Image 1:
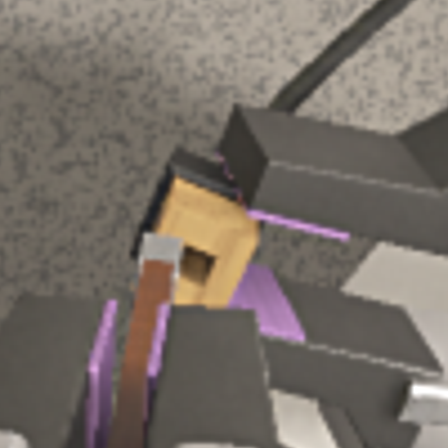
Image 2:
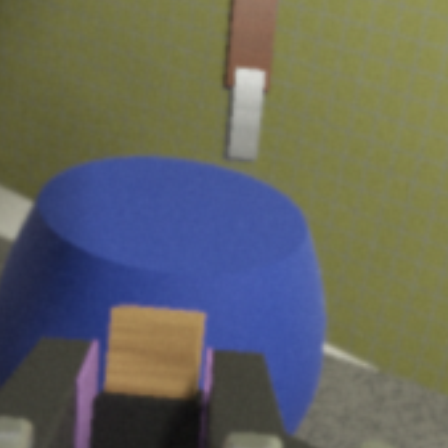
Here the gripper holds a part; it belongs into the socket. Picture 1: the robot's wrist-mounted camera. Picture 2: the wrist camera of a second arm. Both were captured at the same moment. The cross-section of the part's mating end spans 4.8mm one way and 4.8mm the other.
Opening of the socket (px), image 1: (194, 265)
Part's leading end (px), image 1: (161, 252)
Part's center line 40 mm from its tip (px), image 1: (137, 398)
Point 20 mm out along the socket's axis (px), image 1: (184, 321)
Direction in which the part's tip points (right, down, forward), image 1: [0.01, -0.33, 0.94]
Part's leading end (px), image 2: (239, 159)
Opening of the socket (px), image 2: (160, 310)
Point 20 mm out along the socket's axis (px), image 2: (171, 188)
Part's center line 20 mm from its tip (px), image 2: (249, 42)
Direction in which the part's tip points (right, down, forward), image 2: [-0.09, 1.00, 0.01]
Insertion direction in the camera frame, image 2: [-0.09, 1.00, -0.01]
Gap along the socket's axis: 26.5 mm
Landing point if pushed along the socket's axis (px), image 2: (225, 314)
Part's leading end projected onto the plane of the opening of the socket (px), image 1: (177, 184)
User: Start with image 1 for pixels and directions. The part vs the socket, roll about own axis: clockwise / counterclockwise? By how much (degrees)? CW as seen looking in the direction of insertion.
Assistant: Can't tell exactly from this view: probably between 9 deg clockwise and 23 deg counterclockwise. A closer look or another angle would help.
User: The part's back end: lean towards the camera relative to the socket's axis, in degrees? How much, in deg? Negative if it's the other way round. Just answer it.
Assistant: 0
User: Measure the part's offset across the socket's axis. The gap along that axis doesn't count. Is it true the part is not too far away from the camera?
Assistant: Yes
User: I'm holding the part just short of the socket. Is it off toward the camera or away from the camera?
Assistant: It's off toward the camera.
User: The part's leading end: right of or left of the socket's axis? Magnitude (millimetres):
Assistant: Left, 4.6 mm
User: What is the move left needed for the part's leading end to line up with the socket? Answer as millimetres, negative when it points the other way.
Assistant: -4.6
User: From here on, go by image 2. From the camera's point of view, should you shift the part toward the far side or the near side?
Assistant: The near side
